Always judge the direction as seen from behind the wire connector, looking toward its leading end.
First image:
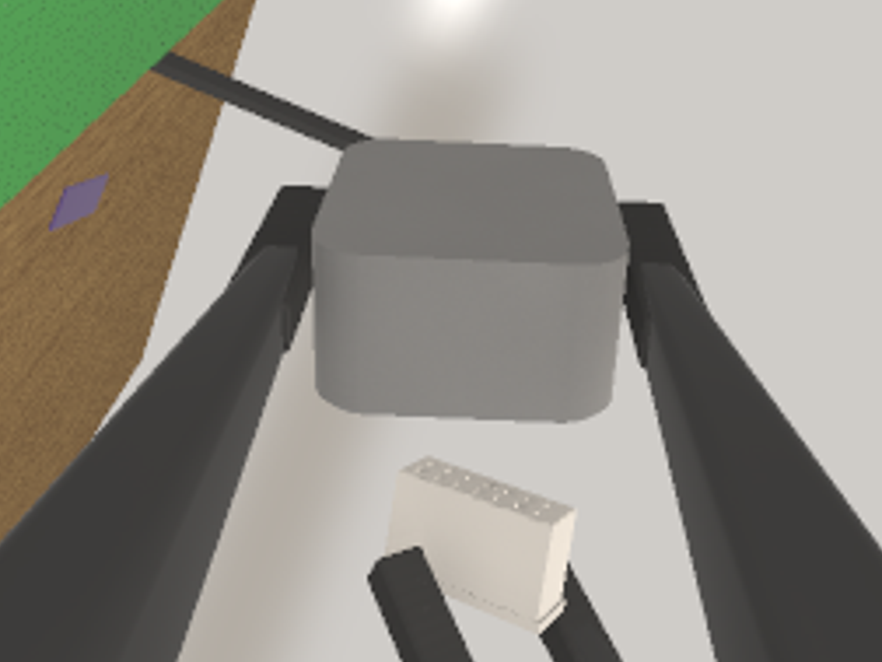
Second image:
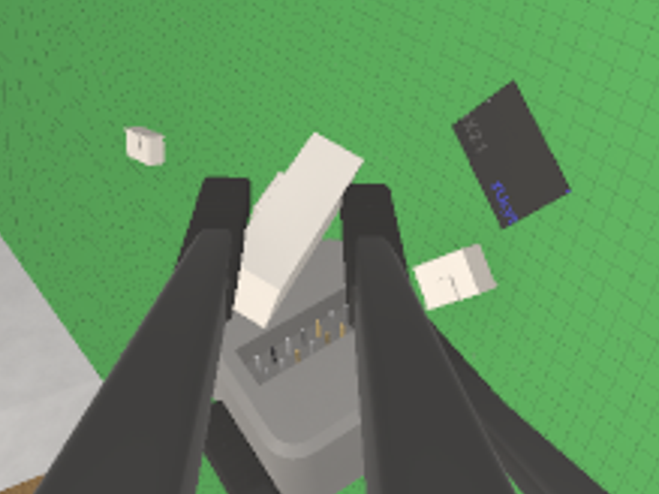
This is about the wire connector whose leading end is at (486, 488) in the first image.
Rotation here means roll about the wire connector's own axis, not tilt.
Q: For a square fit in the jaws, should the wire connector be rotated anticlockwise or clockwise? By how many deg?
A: Anticlockwise, 26.6°
